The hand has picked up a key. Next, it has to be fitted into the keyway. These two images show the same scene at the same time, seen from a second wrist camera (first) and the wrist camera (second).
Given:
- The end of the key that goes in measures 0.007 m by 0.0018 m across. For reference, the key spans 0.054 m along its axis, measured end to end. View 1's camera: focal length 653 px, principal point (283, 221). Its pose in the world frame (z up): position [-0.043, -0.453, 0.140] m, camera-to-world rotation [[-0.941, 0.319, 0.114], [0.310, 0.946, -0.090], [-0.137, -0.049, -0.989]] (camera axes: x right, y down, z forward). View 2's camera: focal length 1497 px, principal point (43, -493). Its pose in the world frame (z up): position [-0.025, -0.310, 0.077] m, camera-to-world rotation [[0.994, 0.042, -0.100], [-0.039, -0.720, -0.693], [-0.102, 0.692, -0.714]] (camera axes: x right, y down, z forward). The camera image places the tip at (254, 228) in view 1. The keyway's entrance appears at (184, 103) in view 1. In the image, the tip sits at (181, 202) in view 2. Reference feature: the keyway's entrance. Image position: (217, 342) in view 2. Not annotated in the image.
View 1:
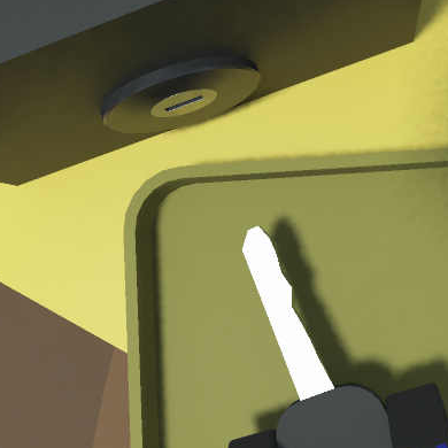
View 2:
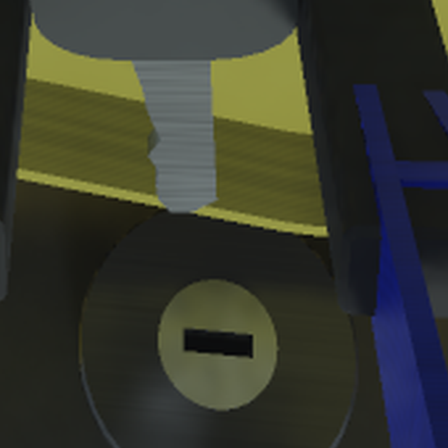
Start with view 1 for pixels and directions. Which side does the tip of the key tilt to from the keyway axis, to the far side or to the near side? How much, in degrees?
Far side, 1°

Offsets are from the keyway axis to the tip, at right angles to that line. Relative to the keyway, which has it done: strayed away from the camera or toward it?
away

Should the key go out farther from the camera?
No

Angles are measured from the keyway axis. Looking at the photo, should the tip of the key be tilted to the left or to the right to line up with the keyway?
To the right.

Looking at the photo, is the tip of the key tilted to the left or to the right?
To the left.

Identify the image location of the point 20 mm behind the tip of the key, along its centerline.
(292, 326)

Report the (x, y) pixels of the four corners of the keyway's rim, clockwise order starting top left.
(163, 108), (201, 95), (204, 98), (167, 111)

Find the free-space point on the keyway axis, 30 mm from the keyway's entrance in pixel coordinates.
(232, 253)

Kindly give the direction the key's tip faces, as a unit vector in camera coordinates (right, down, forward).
[-0.37, -0.93, 0.10]

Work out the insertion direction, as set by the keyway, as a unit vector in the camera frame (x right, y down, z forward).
[-0.31, -0.95, 0.09]

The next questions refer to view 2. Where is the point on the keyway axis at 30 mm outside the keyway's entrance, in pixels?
(230, 238)

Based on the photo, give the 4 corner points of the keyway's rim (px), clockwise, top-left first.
(183, 327), (252, 334), (252, 358), (182, 351)

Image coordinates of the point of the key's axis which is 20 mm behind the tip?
(174, 113)

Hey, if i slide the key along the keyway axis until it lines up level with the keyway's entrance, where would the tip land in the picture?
(175, 296)

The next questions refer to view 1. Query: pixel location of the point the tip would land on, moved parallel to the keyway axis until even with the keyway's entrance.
(212, 100)

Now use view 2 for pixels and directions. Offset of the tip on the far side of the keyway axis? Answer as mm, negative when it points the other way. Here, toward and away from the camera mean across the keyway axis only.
4.0
